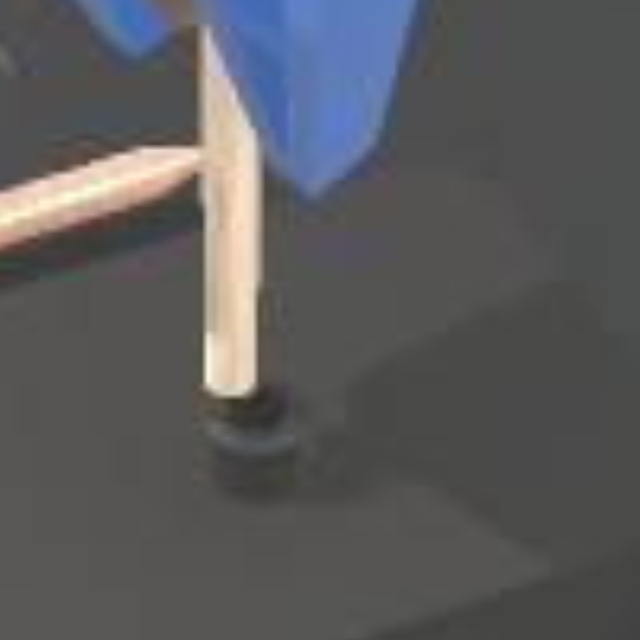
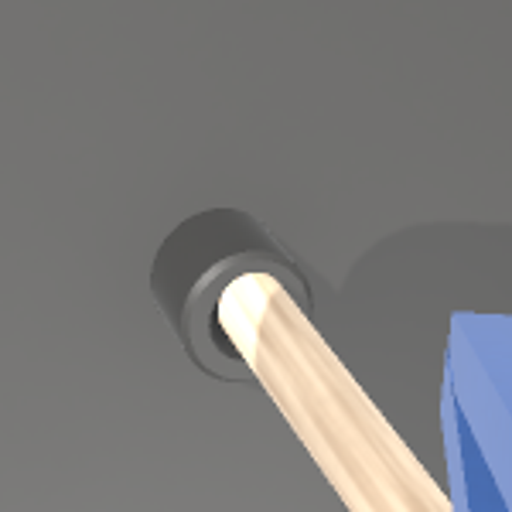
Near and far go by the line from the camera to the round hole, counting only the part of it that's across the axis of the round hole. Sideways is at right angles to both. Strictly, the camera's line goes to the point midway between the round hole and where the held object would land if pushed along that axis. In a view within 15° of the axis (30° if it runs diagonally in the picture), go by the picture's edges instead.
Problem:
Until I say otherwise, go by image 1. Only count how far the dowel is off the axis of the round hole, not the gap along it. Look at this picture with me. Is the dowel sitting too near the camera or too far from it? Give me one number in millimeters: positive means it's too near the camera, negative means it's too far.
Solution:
-1.0 mm
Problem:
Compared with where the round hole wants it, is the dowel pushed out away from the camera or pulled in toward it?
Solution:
Pushed out
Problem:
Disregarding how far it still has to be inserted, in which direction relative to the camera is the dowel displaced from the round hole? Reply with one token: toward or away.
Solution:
away
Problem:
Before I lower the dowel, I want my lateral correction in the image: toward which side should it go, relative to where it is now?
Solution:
The right.
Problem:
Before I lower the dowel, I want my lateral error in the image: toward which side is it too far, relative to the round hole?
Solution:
The left.
